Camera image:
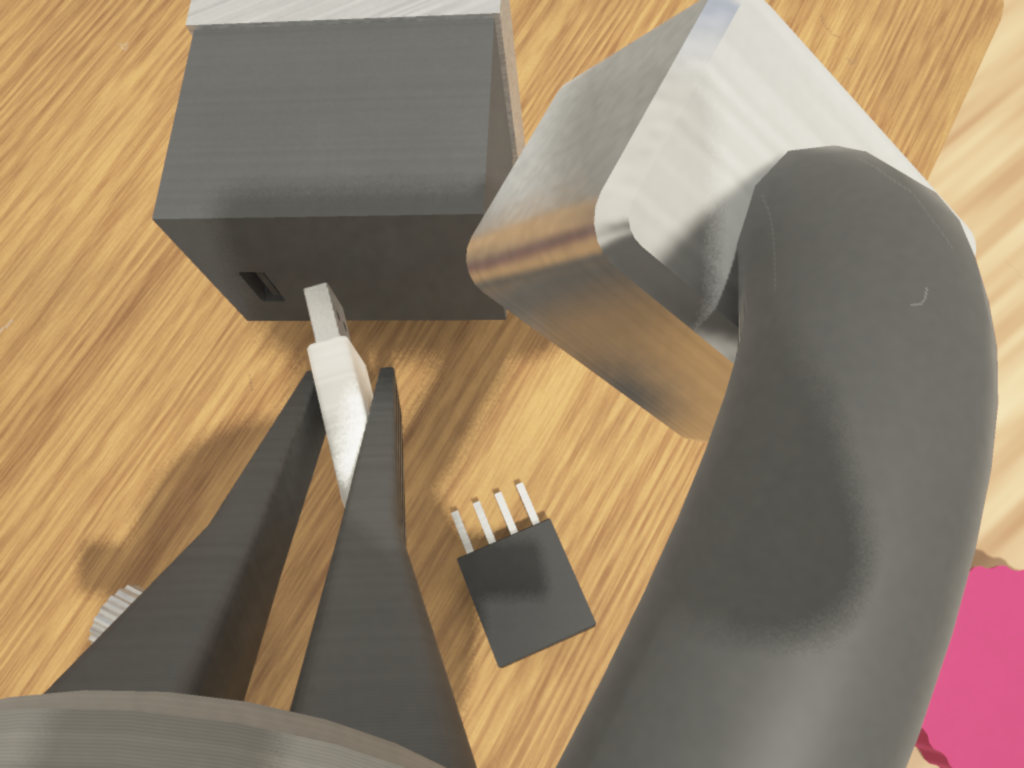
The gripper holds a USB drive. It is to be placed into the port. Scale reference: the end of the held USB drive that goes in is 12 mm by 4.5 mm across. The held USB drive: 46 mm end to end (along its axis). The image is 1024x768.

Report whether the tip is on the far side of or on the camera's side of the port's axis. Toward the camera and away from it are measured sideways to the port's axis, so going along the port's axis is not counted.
camera's side
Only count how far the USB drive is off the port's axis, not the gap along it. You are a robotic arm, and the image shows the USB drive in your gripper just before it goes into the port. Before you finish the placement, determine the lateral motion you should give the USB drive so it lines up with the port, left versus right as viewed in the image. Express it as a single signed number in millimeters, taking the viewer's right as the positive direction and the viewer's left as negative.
-11.5 mm
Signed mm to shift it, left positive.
11.5 mm
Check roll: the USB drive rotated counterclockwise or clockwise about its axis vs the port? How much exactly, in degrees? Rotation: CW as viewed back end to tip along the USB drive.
2 deg clockwise
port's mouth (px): (262, 287)
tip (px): (323, 298)
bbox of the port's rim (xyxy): [237, 271, 286, 301]
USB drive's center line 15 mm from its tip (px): (340, 370)
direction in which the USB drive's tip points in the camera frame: [-0.28, -0.91, 0.30]
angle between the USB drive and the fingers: 41 deg
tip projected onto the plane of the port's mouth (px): (327, 269)
